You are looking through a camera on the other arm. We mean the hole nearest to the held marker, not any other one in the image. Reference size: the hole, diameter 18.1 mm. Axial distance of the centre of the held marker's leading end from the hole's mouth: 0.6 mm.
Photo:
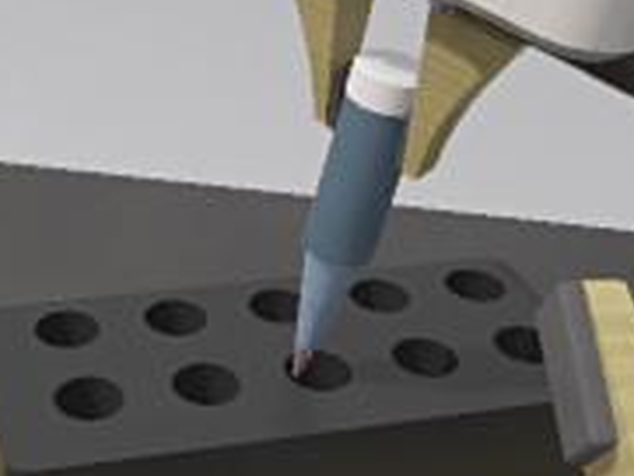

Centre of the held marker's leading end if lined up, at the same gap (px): x=318, y=368
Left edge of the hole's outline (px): x=283, y=364
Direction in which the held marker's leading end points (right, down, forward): [-0.16, 0.77, 0.61]
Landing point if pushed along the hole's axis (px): x=296, y=376
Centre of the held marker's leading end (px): x=296, y=374
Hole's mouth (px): x=317, y=370
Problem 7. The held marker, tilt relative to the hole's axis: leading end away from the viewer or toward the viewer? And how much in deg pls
Away, 1°
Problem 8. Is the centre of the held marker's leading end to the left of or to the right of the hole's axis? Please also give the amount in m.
Left, 0.0054 m
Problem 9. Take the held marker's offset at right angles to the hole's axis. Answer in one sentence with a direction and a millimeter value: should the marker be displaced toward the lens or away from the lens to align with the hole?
It should be displaced 4.2 mm away from the lens.
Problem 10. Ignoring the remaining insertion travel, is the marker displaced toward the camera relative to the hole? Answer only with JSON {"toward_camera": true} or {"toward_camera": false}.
{"toward_camera": true}
